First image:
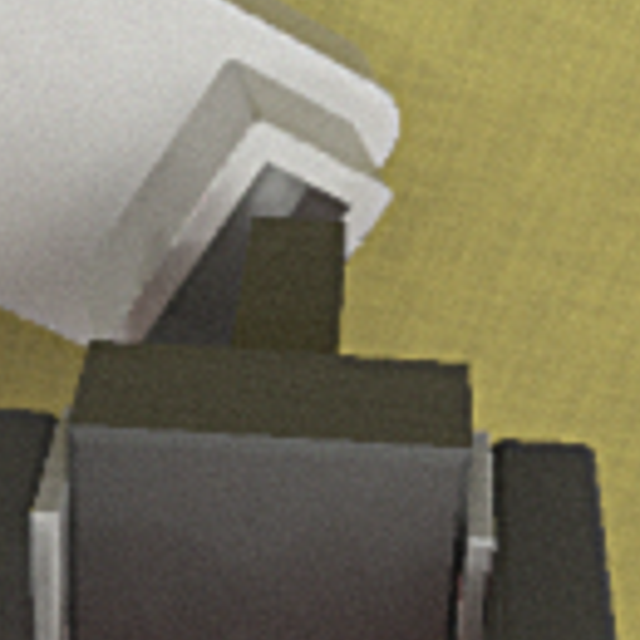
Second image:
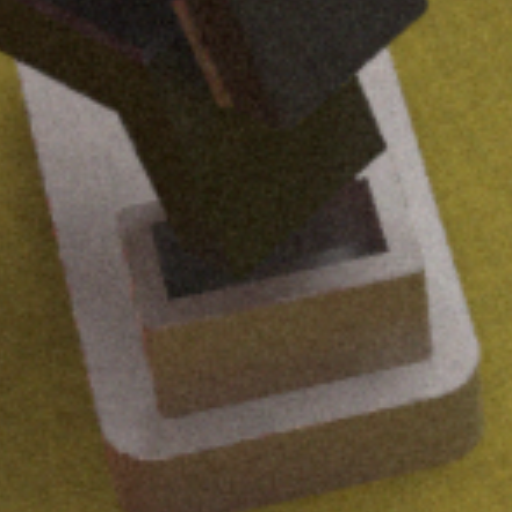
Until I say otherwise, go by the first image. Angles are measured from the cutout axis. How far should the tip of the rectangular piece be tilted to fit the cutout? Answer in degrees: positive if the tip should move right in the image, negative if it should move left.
-15°
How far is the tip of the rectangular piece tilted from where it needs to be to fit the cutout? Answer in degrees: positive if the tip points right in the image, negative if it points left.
+15°
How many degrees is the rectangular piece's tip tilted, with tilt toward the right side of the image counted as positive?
15°
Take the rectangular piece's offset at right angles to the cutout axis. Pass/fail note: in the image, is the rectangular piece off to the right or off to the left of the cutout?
Off to the right
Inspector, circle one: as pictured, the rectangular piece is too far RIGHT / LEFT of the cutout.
Right
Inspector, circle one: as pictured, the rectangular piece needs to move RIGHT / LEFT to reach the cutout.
Left
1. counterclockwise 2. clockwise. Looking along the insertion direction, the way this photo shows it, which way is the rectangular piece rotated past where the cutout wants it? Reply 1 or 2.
1
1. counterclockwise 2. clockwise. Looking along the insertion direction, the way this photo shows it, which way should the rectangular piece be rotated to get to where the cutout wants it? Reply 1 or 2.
2
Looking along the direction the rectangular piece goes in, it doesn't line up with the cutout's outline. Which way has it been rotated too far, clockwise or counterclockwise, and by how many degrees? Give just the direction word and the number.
counterclockwise 32
